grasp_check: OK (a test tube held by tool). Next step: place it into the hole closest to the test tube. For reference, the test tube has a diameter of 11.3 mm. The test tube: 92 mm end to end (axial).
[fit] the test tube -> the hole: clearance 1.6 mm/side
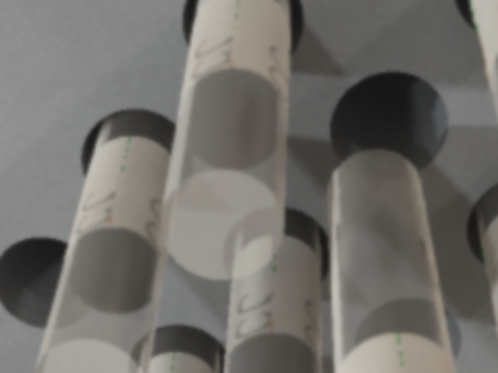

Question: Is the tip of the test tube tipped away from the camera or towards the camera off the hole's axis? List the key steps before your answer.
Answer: If it were straight, the test tube would be seen about 27° from end-on
It's seen about 23° from end-on
Its tail end leans 27 - 23 = 4° towards the camera, so its tip points away from the camera
Answer: Away

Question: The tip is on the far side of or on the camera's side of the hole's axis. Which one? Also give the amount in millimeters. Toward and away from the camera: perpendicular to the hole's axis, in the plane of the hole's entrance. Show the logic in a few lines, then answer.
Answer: Tip at x=373, y=190, hole at x=388, y=127
Gap along the axis ≈ 8.6 mm
Pushed straight in, it lands at x=371, y=159
Its miss has a component of 28.9 px away from the camera
Scale that way ≈ 7.43 px/mm
Offset = 28.9 / 7.43 = 3.9 mm
Answer: 3.9 mm to the far side

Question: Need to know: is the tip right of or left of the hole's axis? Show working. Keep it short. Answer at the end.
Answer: Tip at x=373, y=190, hole at x=388, y=127
Gap along the axis ≈ 8.6 mm
Pushed straight in, it lands at x=371, y=159
Its miss has a component of 19.8 px left
Scale that way ≈ 8.16 px/mm
Offset = 19.8 / 8.16 = 2.4 mm
Answer: Left

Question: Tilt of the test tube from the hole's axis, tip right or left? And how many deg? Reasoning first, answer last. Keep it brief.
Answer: Tip at x=373, y=190
30 mm back along its center line: x=386, y=306
If it were straight, that would be at x=383, y=322
The difference has a component of 4.7 px right
At about 9.74 px/mm, that's 4.7 / 9.74 = 0.5 mm
Its tail end leans asin(0.5 / 30) = 1° that way, so its tip points left
Answer: 1 deg left

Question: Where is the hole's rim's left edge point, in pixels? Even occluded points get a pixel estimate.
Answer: x=330, y=135

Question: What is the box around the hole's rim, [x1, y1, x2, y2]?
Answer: [329, 71, 448, 181]

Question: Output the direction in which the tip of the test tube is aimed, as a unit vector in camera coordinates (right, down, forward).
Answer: [0.09, -0.58, 0.81]
